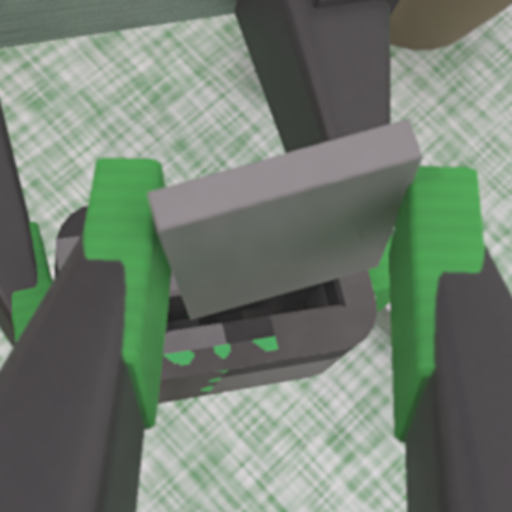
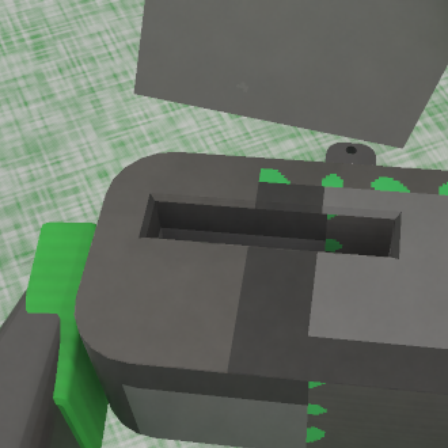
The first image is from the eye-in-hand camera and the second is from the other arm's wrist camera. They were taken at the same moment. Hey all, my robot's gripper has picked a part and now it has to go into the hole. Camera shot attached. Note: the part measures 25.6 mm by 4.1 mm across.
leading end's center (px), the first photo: [279, 279]
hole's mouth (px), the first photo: [253, 300]
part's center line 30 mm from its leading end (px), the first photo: [283, 200]
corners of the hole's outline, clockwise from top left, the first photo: [162, 296], [333, 271], [341, 303], [168, 330]
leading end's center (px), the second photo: [272, 107]
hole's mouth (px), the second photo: [270, 224]
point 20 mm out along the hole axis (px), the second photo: [265, 81]
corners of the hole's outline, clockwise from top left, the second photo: [154, 197], [395, 215], [393, 254], [145, 234]
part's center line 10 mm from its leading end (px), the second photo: [299, 21]
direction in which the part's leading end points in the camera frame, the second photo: [-0.20, 0.49, 0.85]
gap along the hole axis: 15.1 mm
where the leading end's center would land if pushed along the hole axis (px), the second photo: [274, 211]
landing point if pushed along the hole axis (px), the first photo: [254, 312]
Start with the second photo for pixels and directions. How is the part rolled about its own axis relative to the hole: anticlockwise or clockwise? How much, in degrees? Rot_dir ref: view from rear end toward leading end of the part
anticlockwise, 4°
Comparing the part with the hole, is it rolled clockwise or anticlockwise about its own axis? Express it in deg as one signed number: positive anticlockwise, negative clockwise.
+4
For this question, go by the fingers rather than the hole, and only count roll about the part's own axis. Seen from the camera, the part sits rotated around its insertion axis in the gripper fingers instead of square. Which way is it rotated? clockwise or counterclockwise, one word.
counterclockwise
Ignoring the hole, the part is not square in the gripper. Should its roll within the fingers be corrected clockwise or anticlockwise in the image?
Clockwise
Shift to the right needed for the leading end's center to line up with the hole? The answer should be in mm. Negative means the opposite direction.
-0.5
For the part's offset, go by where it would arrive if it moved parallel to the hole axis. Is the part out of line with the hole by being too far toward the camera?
No
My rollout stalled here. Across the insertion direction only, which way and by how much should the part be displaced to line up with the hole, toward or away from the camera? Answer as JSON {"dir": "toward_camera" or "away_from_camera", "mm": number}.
{"dir": "toward_camera", "mm": 1.9}
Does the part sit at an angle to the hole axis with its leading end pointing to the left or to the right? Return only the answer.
left
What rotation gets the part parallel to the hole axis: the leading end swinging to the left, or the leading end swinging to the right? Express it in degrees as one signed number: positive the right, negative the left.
+14
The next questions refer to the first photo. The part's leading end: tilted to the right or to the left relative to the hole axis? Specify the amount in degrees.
right, 14°
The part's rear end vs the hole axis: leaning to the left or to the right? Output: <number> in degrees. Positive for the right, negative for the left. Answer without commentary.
-14
